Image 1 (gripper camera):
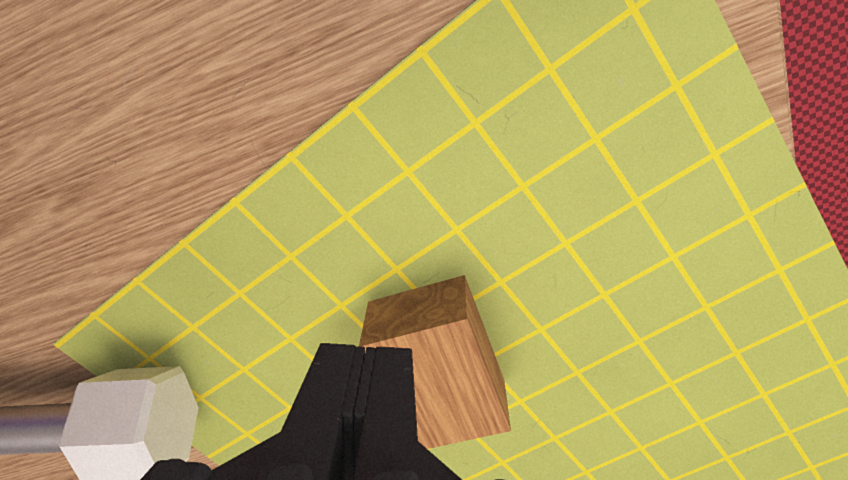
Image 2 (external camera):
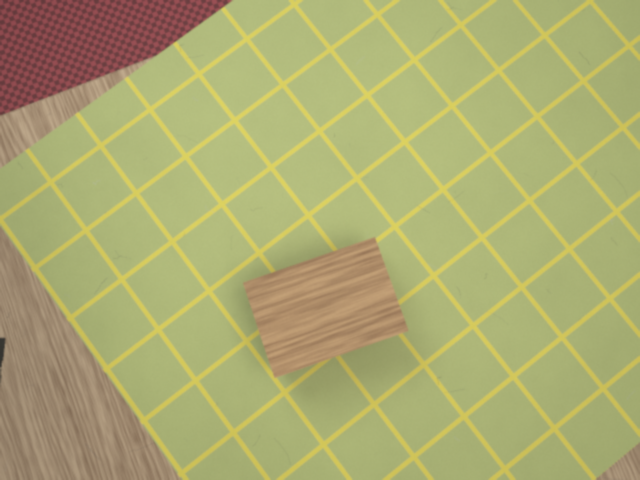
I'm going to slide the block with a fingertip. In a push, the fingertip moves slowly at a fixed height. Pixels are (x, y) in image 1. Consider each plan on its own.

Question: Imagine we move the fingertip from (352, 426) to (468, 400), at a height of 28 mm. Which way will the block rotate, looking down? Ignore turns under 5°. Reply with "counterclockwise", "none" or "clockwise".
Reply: counterclockwise

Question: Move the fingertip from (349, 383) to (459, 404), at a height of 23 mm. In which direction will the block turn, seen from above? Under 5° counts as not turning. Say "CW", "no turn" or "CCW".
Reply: CCW

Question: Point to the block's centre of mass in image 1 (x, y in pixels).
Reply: (438, 365)

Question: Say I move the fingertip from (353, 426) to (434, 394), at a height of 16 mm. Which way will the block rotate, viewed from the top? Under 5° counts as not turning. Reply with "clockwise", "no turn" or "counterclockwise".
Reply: counterclockwise
